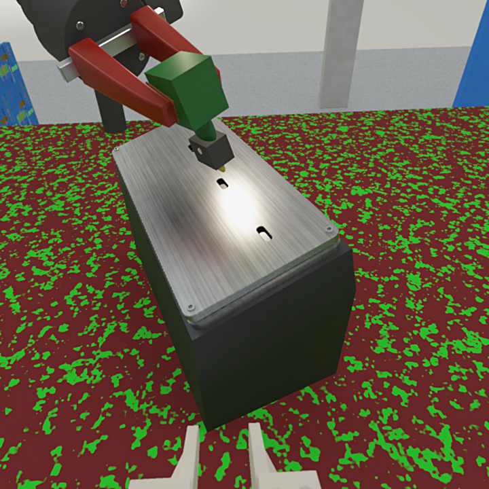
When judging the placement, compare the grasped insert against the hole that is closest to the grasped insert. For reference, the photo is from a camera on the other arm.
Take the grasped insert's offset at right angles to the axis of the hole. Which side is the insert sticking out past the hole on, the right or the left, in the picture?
right
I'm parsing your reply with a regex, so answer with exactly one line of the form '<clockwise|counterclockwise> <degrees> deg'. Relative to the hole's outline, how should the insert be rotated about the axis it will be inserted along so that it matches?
clockwise 13 deg
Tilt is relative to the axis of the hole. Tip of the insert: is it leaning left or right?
Right.
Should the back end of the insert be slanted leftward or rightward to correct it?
It should be slanted rightward.
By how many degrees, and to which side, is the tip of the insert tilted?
2° to the right
